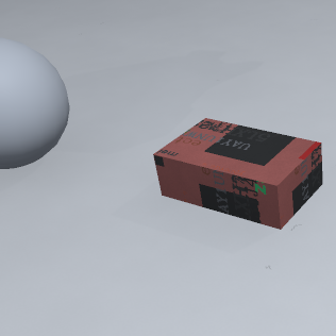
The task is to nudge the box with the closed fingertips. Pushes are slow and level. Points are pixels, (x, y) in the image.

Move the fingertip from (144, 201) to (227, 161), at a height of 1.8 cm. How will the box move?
It slides along with almost no turn.
